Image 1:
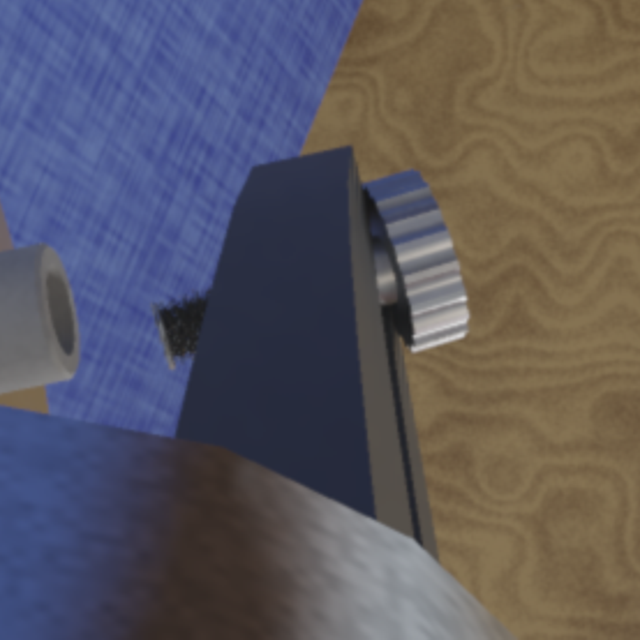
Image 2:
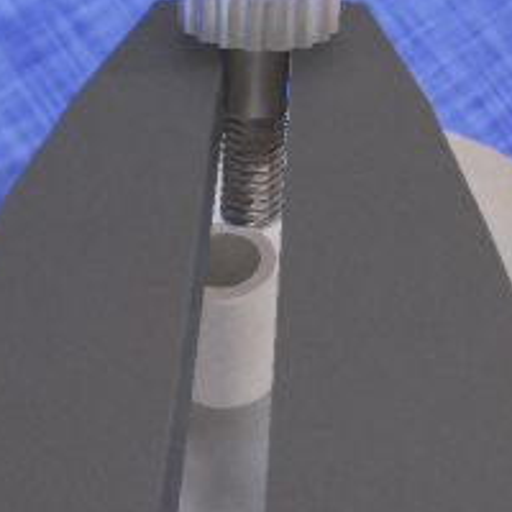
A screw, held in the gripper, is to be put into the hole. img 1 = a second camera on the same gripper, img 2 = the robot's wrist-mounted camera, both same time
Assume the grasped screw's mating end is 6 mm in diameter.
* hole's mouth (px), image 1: (60,309)
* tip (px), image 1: (159,336)
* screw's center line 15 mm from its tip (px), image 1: (335,283)
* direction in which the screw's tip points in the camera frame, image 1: [-0.95, 0.27, -0.13]
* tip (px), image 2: (250,216)
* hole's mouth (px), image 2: (222,259)
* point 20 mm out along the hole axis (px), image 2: (215,95)
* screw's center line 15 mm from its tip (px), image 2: (257,67)
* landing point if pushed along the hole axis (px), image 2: (252,276)
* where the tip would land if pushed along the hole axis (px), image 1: (69,355)
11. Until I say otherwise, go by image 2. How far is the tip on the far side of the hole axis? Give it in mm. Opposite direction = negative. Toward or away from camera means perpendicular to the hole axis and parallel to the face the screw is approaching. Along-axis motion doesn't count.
-2.4
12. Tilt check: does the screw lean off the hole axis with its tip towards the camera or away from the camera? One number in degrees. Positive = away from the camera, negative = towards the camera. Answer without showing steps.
-13
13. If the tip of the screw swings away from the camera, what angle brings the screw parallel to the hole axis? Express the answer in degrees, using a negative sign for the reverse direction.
13
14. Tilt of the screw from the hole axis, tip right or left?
left
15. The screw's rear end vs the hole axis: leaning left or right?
right
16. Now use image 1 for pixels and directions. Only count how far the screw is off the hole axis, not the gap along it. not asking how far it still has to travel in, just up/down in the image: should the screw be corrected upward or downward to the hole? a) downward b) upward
b
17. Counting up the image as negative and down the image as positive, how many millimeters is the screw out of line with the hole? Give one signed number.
+3.8 mm
